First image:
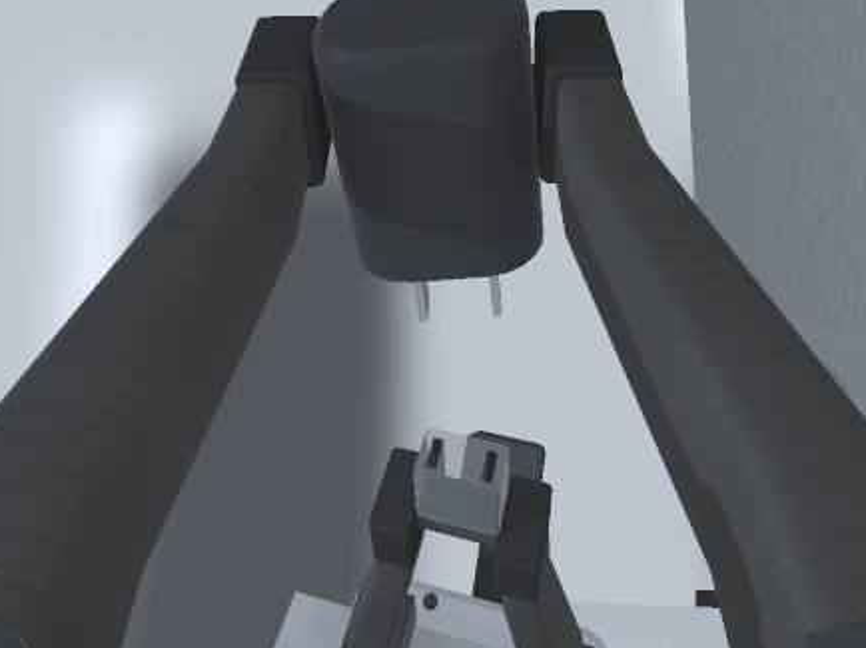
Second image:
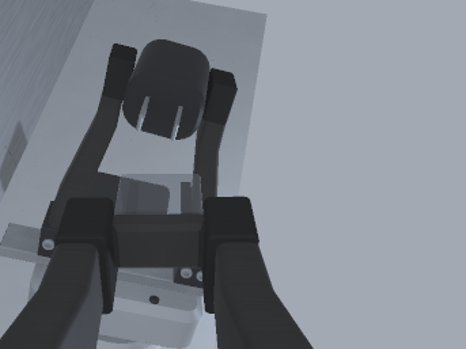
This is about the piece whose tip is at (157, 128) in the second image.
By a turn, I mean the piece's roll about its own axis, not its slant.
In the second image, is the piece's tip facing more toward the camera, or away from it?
toward
